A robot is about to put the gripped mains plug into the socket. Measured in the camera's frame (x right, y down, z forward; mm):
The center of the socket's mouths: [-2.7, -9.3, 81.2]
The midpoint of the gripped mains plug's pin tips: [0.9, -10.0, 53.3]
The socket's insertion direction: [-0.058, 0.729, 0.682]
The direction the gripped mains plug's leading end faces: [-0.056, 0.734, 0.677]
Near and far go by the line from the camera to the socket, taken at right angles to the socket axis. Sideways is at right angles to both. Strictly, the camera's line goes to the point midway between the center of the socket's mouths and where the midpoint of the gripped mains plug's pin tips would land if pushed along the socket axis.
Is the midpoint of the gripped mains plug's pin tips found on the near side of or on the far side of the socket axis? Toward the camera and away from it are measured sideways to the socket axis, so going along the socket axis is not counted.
Near side

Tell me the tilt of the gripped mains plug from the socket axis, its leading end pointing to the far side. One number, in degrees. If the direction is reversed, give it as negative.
-0.3

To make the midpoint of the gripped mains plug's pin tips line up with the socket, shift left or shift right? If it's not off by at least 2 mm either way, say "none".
Left

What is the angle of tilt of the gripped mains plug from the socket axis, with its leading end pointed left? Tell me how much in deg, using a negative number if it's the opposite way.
-0.1
